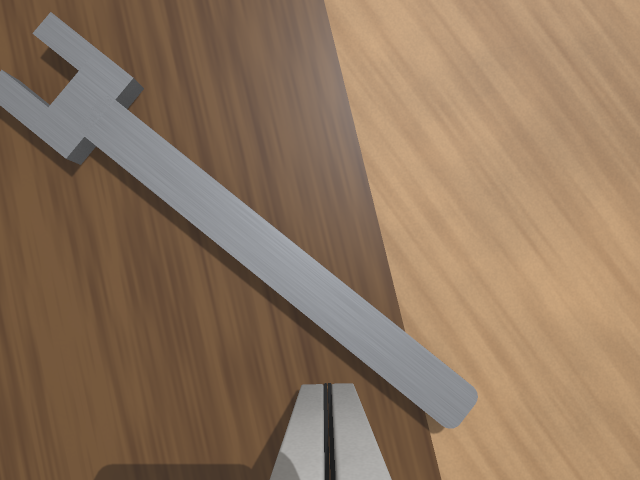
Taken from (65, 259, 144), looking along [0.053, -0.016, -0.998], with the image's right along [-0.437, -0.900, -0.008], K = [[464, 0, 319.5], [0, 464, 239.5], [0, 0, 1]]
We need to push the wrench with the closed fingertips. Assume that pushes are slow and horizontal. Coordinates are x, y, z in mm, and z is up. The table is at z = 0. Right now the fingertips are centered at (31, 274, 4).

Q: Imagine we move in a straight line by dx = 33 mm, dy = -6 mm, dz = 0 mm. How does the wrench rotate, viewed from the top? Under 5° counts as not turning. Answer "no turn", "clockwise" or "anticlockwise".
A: anticlockwise

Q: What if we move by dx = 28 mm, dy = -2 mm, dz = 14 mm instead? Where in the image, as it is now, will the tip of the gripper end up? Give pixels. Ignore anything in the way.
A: (289, 307)

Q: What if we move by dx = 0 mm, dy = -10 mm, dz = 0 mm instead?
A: (358, 376)
